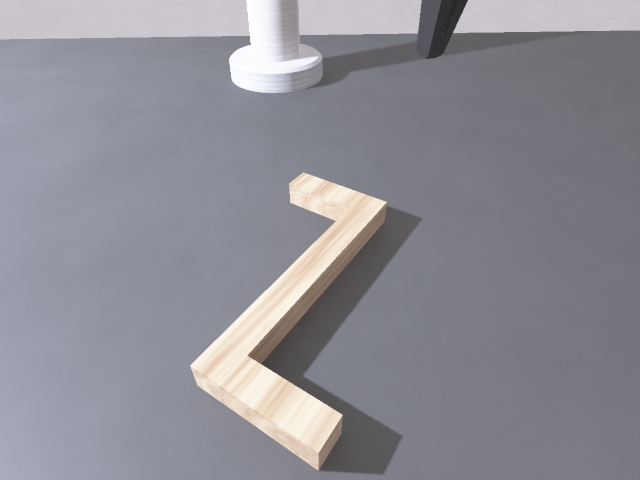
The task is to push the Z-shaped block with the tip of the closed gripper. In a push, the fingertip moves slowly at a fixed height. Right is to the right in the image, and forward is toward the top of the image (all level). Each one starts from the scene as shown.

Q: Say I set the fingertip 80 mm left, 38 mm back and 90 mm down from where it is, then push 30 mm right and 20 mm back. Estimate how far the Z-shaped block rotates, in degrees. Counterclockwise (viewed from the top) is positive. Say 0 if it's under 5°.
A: 17

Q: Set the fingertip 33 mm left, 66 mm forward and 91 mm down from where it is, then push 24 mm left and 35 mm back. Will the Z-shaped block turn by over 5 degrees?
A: Yes.

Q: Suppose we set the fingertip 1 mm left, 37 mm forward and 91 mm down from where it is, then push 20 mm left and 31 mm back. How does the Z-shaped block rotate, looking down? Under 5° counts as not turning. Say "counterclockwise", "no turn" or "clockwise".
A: no turn

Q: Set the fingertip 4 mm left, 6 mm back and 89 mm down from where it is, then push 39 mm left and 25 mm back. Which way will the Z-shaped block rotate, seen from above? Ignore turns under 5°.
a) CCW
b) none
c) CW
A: a

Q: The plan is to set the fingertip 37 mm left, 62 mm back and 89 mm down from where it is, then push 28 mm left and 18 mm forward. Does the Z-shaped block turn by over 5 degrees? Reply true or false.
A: true

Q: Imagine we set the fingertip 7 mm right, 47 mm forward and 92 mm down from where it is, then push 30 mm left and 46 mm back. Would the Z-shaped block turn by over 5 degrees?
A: No.

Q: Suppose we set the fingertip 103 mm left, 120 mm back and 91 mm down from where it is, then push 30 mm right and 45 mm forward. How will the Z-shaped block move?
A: It slides along with almost no turn.

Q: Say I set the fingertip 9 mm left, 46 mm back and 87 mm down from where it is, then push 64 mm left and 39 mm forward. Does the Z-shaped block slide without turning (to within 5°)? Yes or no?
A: No
